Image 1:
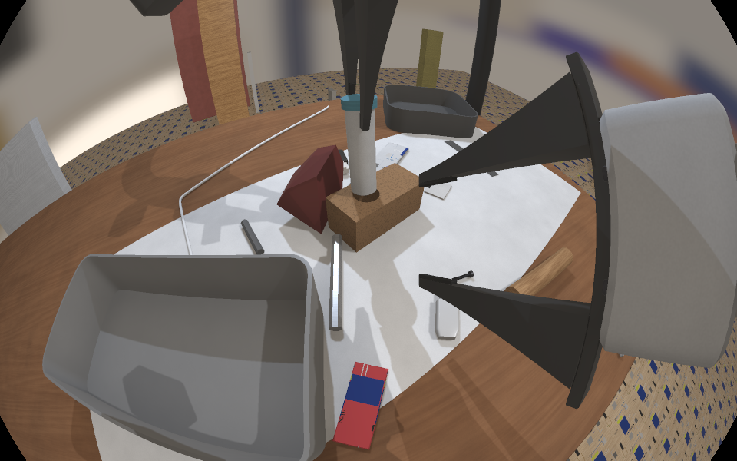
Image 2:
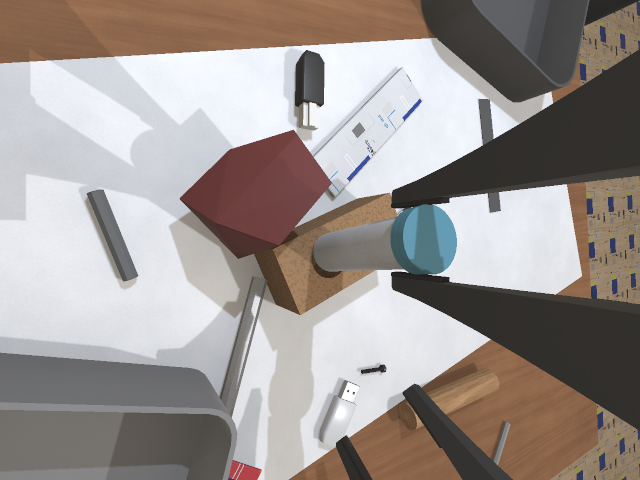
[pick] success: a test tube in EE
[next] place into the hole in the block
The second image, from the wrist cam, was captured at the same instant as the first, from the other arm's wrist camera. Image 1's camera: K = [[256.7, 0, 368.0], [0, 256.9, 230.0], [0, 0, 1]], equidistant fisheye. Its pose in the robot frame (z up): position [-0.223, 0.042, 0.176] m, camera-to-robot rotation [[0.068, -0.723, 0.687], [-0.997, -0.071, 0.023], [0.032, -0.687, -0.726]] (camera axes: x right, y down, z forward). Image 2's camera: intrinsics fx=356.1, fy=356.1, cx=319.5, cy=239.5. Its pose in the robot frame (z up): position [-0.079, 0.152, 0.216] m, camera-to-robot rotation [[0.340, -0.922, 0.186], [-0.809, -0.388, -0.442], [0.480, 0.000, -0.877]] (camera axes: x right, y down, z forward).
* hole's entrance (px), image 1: [366, 193]
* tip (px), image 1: [363, 189]
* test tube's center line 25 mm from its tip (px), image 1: [362, 163]
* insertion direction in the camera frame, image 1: [-0.03, 0.69, 0.73]
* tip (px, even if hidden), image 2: [330, 252]
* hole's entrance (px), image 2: [329, 258]
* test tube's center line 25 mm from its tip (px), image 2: [352, 249]
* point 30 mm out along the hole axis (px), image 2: [359, 260]
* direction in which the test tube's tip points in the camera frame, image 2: [-0.44, 0.09, 0.89]
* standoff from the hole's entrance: 2.5 mm
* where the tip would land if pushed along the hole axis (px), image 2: [327, 252]
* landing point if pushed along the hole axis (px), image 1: [363, 191]
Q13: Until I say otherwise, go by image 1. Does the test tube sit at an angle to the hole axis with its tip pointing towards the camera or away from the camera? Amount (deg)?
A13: 4° towards
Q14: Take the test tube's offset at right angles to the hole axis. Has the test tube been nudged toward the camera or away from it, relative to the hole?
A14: Away from it
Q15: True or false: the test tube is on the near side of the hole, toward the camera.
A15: False
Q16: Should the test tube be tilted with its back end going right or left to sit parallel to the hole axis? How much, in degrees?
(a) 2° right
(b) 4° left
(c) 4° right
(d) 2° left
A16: c
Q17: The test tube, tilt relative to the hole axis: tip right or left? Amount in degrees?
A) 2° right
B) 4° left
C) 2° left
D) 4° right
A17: D
